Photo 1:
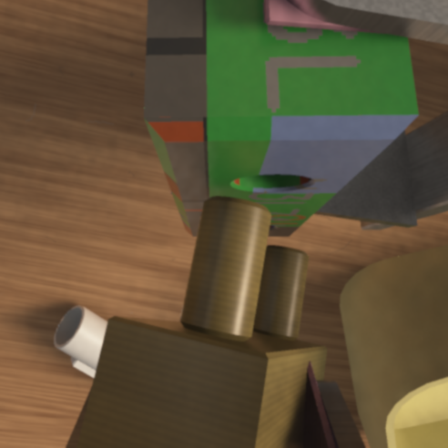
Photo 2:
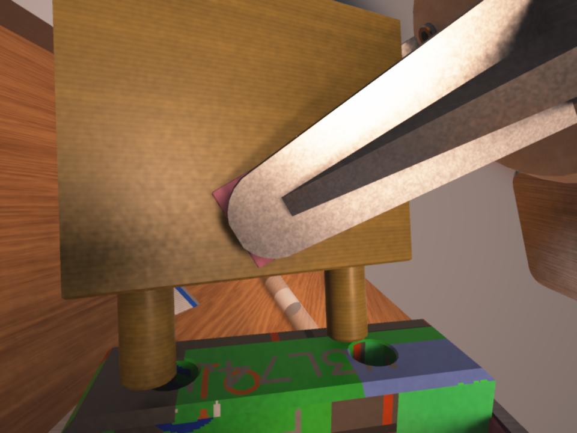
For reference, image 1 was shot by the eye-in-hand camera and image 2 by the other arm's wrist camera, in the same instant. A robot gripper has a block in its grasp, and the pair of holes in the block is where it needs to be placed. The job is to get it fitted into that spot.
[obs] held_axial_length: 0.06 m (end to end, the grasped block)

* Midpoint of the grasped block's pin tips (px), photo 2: (261, 355)
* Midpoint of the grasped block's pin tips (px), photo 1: (267, 231)
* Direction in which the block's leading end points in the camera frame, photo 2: [0.04, 1.00, -0.02]
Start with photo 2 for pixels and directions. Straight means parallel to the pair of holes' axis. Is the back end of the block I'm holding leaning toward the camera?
No.
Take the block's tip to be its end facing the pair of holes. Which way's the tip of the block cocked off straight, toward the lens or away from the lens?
Toward
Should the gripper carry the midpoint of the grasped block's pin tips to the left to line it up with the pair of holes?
No
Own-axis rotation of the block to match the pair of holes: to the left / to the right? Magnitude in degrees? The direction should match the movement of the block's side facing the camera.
16° left
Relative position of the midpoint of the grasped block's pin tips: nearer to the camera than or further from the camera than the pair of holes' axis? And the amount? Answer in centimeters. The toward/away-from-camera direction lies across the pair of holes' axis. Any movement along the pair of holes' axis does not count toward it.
0.2 cm nearer
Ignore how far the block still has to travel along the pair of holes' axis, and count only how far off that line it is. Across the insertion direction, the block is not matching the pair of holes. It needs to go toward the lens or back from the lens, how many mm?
Back from the lens, 2 mm.
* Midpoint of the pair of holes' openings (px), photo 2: (277, 361)
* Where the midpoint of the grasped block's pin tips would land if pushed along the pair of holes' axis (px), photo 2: (261, 368)
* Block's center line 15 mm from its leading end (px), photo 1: (249, 339)
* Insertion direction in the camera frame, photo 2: [0.00, 0.98, 0.18]
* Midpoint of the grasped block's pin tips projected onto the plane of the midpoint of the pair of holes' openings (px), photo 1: (266, 214)
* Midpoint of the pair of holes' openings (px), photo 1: (259, 210)
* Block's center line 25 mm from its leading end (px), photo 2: (255, 209)
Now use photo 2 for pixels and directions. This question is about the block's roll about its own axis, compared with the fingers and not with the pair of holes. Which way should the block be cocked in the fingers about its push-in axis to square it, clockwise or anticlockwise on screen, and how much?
clockwise, 16°
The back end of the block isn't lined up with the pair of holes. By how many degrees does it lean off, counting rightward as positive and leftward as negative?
-2°
